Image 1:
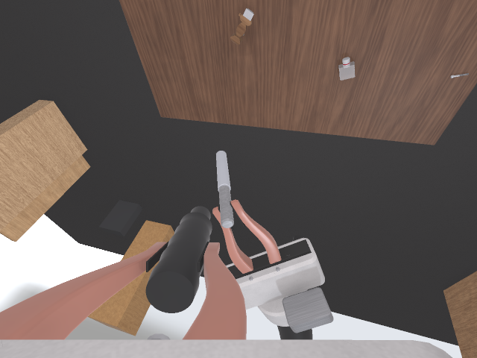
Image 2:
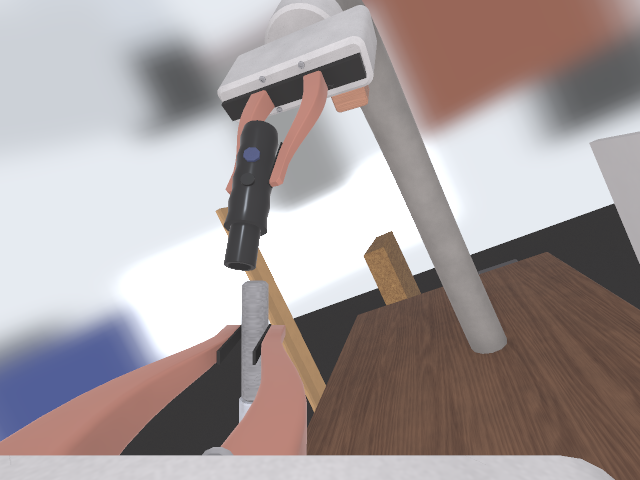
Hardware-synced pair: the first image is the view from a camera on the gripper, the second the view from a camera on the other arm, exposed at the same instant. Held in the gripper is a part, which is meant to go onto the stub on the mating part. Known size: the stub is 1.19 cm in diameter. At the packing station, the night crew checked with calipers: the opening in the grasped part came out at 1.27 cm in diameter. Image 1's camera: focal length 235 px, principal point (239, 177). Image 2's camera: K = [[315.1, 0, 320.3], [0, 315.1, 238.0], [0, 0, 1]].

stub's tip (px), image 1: (227, 224)
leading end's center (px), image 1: (200, 215)
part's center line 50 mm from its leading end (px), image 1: (188, 247)
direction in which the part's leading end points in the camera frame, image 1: [-0.01, -0.23, 0.97]
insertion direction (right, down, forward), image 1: [-0.11, -0.56, 0.82]
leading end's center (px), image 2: (239, 266)
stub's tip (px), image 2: (255, 281)
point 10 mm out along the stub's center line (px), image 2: (255, 259)
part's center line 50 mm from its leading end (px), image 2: (252, 186)
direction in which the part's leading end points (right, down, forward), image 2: [-0.05, 0.92, -0.38]
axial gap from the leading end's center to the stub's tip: 5.1 mm
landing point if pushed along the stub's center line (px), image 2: (239, 276)
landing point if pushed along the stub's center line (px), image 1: (200, 211)

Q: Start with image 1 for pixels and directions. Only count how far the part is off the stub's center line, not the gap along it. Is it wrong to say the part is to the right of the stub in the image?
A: Yes

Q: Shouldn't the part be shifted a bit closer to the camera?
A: No

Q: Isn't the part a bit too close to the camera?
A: Yes

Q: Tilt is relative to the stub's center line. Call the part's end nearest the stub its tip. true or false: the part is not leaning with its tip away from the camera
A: false
